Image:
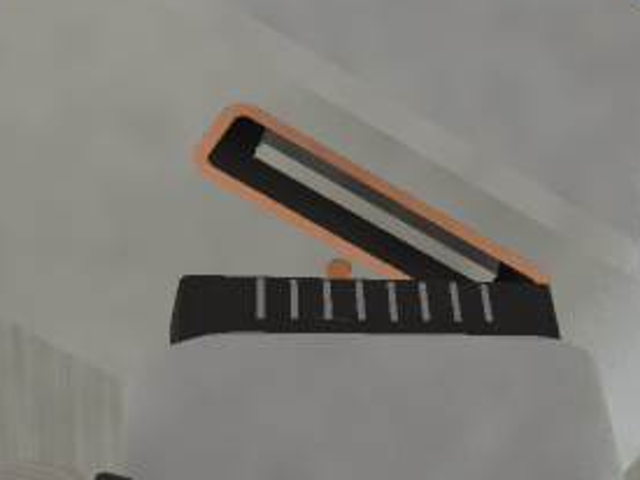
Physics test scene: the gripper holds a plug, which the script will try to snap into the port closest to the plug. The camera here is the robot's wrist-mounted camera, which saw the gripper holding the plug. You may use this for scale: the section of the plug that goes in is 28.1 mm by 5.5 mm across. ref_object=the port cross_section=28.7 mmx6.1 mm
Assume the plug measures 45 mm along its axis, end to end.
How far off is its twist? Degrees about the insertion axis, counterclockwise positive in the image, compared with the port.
+18.4
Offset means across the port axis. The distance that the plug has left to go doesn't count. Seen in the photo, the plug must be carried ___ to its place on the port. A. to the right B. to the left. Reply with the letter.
B
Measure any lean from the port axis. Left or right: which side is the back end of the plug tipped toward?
Right
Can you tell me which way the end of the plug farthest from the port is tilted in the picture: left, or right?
Right
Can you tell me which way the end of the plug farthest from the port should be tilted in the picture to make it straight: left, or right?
Left
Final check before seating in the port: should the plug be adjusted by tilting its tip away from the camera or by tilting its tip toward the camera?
It should be adjusted by tilting its tip 2.5° away from the camera.
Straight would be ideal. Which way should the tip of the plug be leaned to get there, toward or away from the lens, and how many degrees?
Away from the lens, 2.5°
